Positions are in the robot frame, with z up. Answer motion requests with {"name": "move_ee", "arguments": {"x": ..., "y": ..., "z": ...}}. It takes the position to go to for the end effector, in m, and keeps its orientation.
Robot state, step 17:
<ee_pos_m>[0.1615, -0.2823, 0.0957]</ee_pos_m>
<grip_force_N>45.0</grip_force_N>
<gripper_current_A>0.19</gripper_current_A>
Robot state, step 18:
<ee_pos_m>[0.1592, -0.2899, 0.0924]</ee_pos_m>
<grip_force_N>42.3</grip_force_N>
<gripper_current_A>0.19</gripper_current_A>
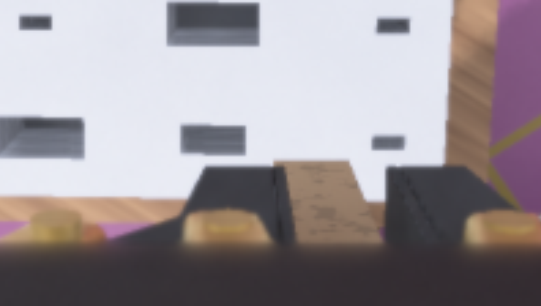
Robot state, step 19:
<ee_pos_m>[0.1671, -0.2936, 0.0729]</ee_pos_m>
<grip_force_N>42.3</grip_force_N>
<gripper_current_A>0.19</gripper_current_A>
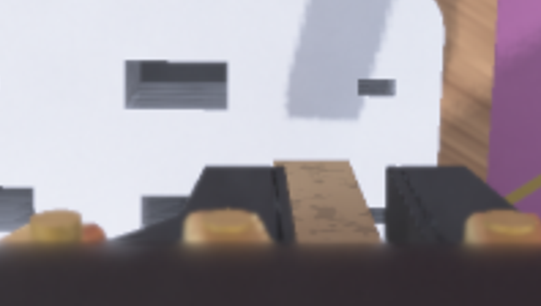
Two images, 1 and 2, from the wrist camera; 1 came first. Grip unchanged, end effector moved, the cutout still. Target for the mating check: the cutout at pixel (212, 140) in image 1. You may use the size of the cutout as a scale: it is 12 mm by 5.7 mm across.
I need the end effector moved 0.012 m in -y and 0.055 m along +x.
{"name": "move_ee", "arguments": {"x": 0.2221, "y": -0.3056, "z": 0.0729}}

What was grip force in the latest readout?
42.3 N
